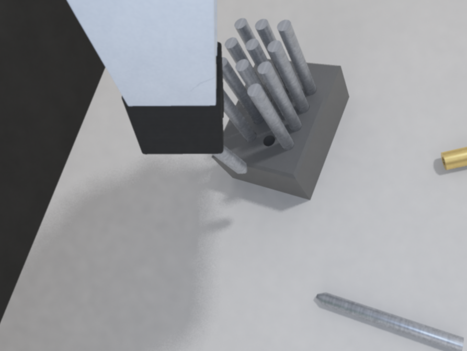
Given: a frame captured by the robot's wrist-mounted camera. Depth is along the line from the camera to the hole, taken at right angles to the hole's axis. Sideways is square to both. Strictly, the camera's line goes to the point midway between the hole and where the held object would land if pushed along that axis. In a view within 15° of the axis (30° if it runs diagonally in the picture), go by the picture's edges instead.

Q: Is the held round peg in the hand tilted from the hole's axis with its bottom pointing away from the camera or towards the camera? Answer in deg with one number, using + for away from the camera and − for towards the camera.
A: -8

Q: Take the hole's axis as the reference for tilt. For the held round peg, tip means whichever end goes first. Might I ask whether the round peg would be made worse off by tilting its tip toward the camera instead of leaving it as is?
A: Yes

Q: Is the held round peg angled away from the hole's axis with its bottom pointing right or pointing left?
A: Right

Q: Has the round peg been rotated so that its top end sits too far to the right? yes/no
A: no

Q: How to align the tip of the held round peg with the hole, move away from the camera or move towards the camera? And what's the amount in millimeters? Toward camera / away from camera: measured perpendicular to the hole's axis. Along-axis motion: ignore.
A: 13.3 mm away

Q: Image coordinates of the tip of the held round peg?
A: (245, 171)

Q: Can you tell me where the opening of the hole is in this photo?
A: (269, 140)

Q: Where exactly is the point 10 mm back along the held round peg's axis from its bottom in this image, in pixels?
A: (231, 160)

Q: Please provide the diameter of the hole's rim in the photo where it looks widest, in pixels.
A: 13

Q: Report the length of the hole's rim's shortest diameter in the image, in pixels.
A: 10

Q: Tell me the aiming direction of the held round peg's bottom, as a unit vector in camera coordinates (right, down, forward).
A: [0.55, 0.43, 0.72]

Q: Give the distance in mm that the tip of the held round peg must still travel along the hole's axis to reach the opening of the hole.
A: 13.1 mm

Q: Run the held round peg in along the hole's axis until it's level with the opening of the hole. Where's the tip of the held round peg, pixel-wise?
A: (256, 183)

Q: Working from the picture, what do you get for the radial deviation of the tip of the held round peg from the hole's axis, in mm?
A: 20.6

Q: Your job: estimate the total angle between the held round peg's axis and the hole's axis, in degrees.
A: 11
